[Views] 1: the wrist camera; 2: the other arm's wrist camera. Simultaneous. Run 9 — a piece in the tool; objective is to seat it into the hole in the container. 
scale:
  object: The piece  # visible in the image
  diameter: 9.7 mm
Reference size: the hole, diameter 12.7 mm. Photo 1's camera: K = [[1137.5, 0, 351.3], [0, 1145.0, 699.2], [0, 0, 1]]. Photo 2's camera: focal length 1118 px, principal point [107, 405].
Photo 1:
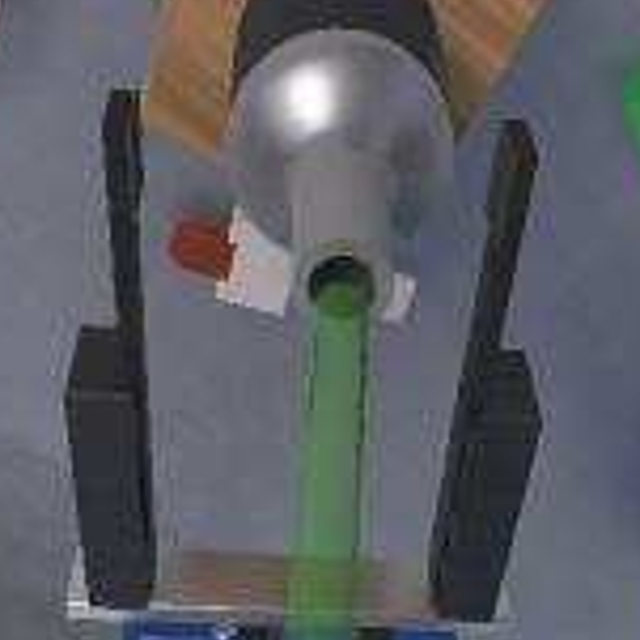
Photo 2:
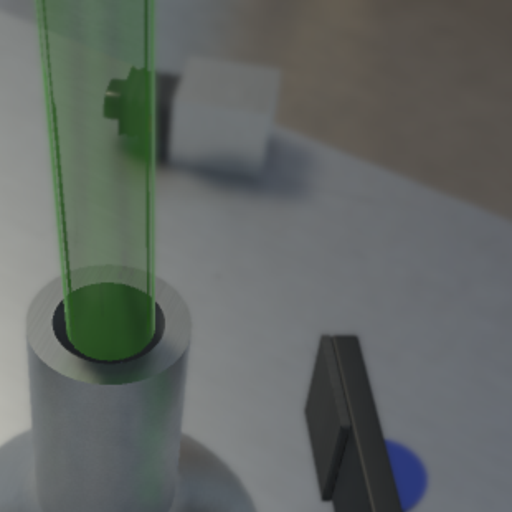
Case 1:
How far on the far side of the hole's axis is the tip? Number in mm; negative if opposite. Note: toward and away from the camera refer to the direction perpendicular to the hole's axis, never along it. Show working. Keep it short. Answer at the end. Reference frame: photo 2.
Photo 2: tip at [110, 326], hole at [108, 321]
Photo 1: tip at [342, 307], hole at [342, 288]
Let g be the gap along the axis, d the offset away from photo 2's camera, and s the offset to the right in photo 2
s ≈ 0.2 mm
In photo 2 it looks -0.5 mm out along the axis: 0.7 g + 0.72 d = -0.5
In photo 1 it looks 3.2 mm out along the axis: 0.54 g - 0.83 d + 0.11 s = 3.2
Solving: g = 1.9 mm, d = -2.6 mm
Answer: -2.6
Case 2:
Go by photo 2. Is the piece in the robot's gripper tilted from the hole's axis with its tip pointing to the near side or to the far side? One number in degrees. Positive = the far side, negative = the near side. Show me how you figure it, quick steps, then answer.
If it were straight, the piece would be seen about 44° from end-on
It's seen about 42° from end-on
Its rear end leans 44 - 42 = 2° to the near side, so its tip points to the far side
Answer: 2
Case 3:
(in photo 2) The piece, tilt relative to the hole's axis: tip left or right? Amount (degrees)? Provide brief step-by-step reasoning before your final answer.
Tip at [110, 326]
30 mm back along its center line: [99, 99]
If it were straight, that would be at [116, 91]
The difference has a component of 16.0 px left
At about 11.32 px/mm, that's 16.0 / 11.32 = 1.4 mm
Its rear end leans asin(1.4 / 30) = 3° that way, so its tip points right
Answer: right, 3 degrees
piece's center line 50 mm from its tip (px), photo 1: [329, 507]
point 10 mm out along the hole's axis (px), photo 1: [343, 321]
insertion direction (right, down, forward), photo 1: [-0.02, -0.79, 0.61]
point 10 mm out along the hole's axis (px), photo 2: [110, 255]
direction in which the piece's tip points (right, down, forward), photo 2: [0.03, 0.61, 0.79]
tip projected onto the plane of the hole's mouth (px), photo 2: [110, 338]
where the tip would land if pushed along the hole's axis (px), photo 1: [342, 300]
